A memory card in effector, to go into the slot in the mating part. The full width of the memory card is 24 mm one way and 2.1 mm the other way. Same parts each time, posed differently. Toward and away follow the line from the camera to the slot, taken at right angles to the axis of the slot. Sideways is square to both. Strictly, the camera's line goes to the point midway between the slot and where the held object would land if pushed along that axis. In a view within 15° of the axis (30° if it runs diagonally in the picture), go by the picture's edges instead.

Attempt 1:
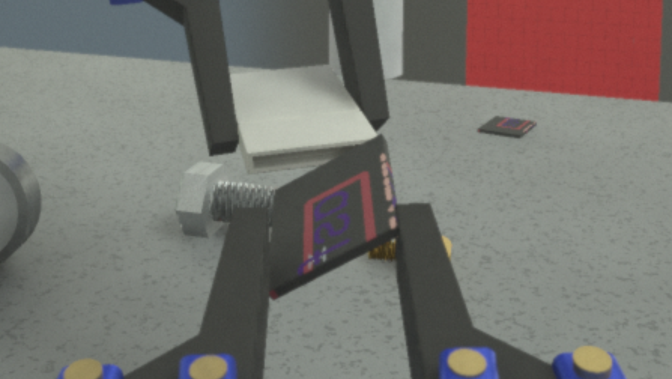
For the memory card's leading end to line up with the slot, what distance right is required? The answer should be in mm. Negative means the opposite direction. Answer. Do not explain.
-2
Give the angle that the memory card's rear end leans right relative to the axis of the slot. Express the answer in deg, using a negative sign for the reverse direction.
-12
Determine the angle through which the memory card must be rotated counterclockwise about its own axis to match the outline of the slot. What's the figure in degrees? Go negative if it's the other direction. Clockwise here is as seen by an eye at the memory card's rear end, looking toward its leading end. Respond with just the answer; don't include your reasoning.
-29
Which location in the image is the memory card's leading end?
(330, 165)
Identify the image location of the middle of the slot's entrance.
(313, 155)
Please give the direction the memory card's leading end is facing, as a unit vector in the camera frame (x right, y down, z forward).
[-0.01, -0.26, 0.97]
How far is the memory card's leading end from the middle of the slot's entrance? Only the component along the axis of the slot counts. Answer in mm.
6 mm

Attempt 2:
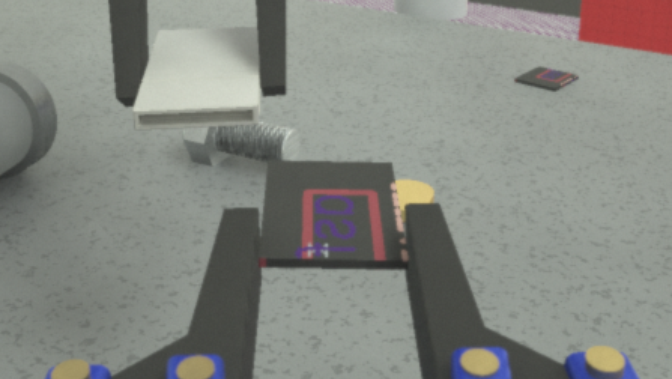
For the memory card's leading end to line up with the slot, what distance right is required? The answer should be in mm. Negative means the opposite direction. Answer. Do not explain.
-28
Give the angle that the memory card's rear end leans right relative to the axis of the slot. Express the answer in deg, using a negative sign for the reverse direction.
-2
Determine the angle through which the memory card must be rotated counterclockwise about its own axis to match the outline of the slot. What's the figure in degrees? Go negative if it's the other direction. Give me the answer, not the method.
3
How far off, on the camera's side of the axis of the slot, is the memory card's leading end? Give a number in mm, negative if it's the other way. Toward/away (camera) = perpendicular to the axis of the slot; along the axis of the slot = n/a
2
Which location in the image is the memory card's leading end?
(329, 165)
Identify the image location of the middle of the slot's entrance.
(196, 117)
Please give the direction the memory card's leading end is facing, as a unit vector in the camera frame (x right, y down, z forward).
[-0.01, -0.26, 0.97]
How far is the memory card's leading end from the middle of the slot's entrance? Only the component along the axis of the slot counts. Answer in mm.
22 mm
